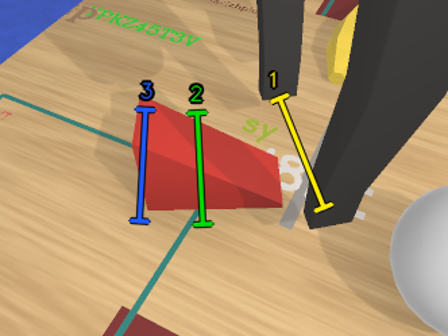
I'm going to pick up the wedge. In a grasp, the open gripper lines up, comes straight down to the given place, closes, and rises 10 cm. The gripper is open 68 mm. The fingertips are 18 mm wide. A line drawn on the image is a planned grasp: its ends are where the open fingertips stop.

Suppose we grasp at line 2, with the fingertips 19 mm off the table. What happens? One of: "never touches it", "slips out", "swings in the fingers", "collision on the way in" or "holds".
holds
